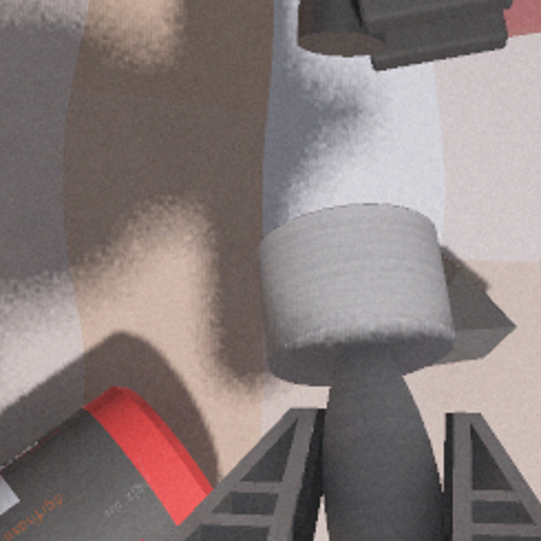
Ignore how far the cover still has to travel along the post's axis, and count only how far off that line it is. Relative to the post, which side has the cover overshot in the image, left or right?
Right

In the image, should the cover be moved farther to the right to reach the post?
No

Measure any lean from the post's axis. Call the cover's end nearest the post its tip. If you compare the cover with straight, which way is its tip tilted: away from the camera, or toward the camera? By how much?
Away from the camera, 17.1 degrees

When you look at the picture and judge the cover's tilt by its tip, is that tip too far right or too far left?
The tip is too far left.

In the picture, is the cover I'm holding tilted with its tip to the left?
Yes

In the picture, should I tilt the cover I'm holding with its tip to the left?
No
